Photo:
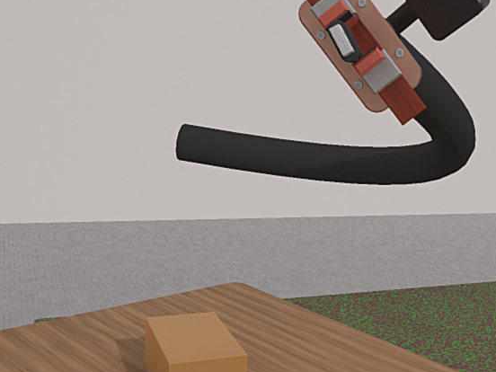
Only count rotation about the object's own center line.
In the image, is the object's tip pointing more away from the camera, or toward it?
toward
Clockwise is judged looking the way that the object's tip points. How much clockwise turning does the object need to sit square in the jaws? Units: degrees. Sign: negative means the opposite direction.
+9.5
